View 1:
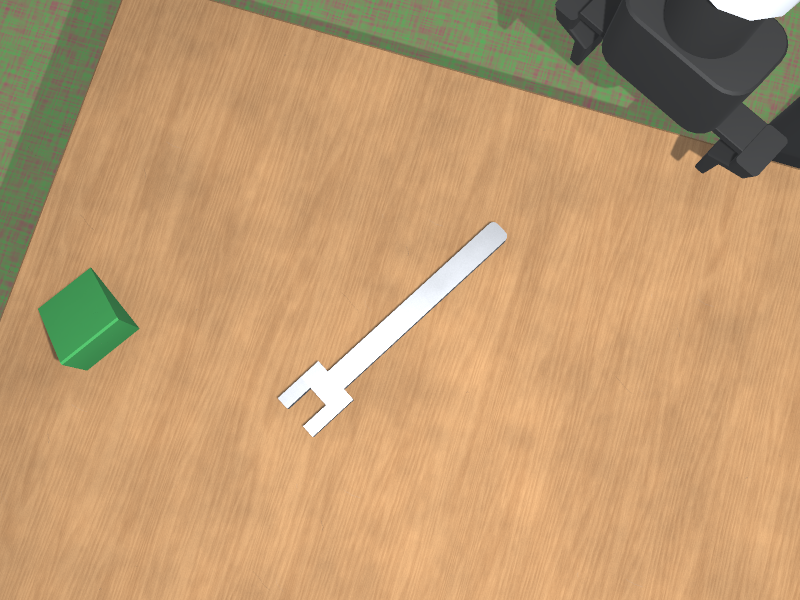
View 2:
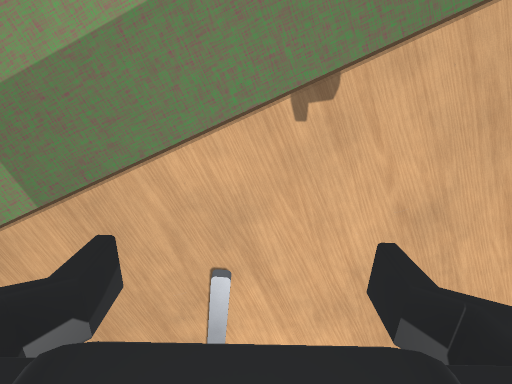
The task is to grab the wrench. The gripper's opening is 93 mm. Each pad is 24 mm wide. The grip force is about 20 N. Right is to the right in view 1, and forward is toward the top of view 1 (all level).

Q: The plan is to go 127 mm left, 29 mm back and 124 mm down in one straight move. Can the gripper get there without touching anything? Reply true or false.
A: false
